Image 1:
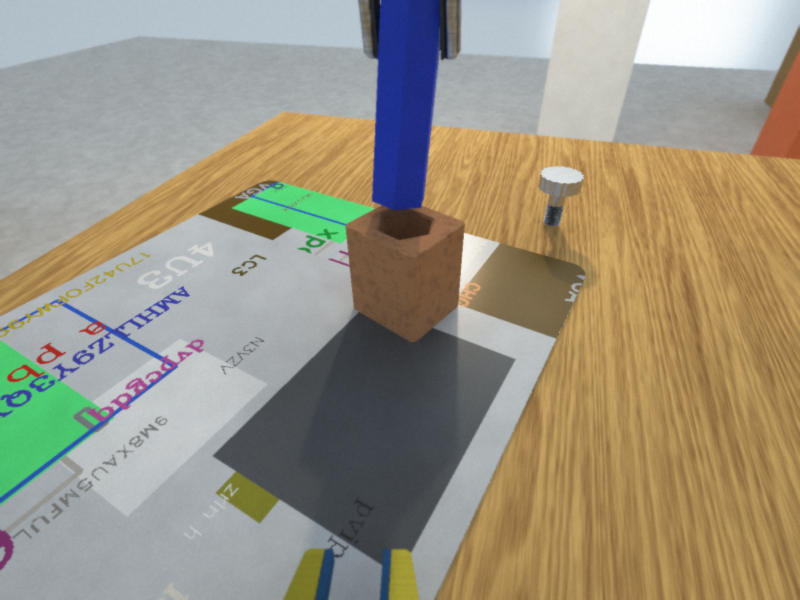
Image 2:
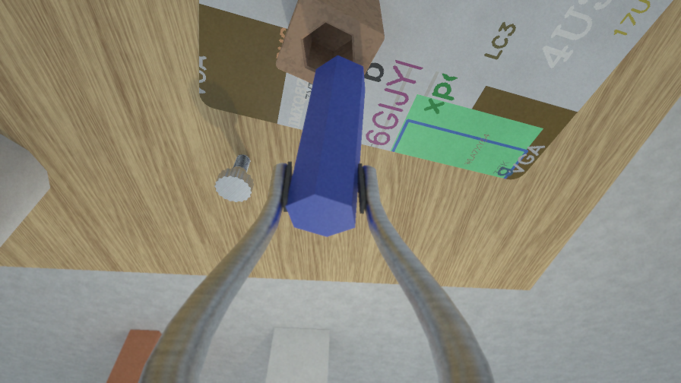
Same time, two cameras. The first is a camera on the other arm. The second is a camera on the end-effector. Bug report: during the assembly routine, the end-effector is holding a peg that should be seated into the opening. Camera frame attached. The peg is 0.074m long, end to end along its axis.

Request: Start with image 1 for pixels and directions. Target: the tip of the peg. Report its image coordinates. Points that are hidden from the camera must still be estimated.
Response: (398, 199)

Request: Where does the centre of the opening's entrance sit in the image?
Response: (405, 223)

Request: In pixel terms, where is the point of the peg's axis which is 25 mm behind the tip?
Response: (403, 139)

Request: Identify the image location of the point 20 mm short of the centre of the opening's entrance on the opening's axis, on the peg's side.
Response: (404, 178)

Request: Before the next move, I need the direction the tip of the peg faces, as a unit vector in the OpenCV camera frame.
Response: [-0.08, 0.84, 0.54]

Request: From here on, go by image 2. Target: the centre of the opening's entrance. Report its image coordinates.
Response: (328, 51)

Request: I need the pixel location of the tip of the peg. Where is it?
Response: (341, 79)

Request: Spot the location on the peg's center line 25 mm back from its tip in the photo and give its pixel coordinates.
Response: (335, 116)

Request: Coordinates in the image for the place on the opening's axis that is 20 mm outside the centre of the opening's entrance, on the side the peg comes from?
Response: (325, 73)

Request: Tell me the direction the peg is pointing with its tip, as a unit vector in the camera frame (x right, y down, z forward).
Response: [0.09, -0.78, 0.62]

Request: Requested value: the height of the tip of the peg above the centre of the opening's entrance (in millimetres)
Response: 5.3

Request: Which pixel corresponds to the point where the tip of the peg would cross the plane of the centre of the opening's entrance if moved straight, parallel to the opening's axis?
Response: (341, 74)

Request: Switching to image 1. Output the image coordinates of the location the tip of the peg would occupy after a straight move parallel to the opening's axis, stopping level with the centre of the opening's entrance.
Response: (398, 210)

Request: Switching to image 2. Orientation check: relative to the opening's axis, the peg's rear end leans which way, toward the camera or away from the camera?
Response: away

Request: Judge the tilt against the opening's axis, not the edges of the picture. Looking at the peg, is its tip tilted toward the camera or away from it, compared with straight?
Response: toward

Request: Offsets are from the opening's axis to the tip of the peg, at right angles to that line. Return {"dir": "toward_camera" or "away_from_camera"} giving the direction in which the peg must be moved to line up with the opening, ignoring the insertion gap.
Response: {"dir": "toward_camera"}

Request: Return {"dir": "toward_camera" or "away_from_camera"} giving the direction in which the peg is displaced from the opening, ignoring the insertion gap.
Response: {"dir": "away_from_camera"}

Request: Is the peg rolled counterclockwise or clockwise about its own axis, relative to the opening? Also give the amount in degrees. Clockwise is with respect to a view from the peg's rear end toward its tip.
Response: 2.2° counterclockwise

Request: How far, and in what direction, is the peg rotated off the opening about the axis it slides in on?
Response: 2.2 degrees counterclockwise

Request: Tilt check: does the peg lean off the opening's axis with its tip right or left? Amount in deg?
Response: 2.6° right

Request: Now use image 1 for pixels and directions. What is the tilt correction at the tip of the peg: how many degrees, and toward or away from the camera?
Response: 6.1° away from the camera

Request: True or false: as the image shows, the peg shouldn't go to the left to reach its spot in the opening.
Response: True

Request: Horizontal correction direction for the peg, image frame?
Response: right

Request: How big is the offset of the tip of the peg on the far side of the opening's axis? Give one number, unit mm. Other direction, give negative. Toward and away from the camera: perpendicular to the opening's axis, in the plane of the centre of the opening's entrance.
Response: +11.4

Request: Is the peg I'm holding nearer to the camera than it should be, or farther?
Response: It's farther than it should be.
